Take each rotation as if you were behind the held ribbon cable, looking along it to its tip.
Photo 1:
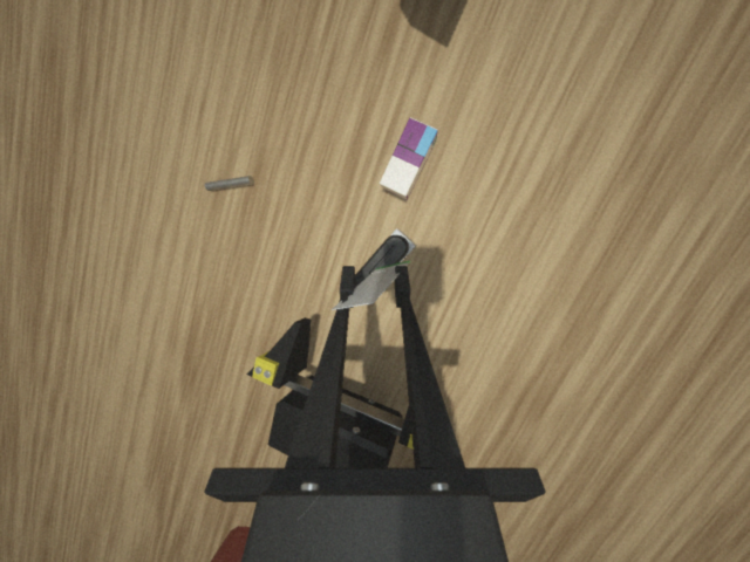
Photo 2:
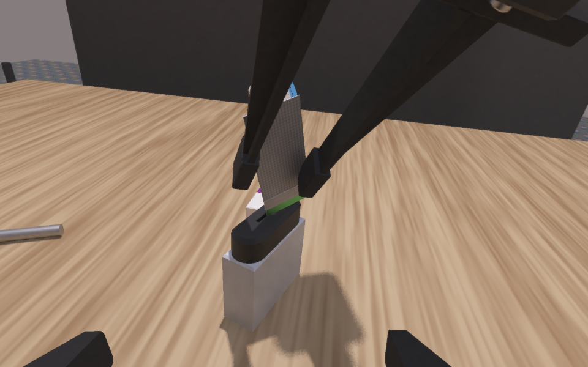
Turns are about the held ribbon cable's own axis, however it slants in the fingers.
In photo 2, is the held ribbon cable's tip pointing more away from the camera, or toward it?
away
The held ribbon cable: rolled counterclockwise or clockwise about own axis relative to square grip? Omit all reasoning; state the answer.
counterclockwise
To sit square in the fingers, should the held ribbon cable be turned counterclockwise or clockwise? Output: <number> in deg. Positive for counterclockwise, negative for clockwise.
-22
